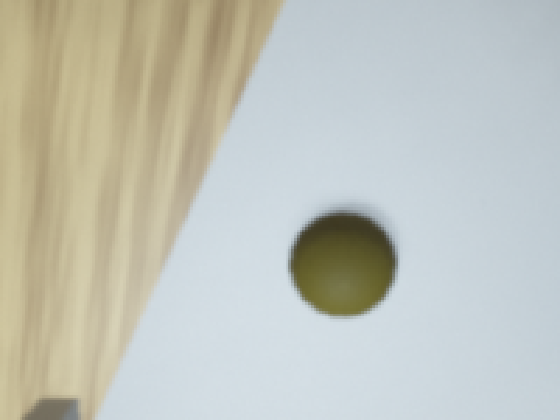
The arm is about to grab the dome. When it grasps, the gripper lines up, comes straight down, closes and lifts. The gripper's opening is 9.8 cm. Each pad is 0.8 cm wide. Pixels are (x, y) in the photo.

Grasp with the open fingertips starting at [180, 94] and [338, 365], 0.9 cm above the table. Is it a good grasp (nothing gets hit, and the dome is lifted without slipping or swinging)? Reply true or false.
false
